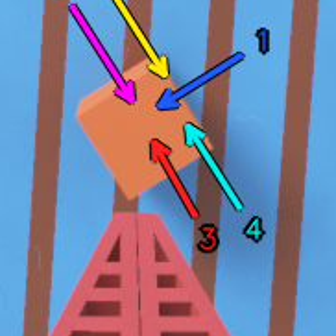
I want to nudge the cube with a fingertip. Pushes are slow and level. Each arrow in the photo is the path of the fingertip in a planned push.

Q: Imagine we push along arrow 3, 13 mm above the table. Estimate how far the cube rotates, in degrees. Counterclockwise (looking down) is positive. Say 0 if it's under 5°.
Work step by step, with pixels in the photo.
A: The push goes from (195, 215) to (154, 142).
In the photo, it goes mostly up.
The center of mass is at (143, 123).
The push's line passes through the center of mass.
Pushing up, through the center of mass, slides it with almost no turn.
Answer: 0
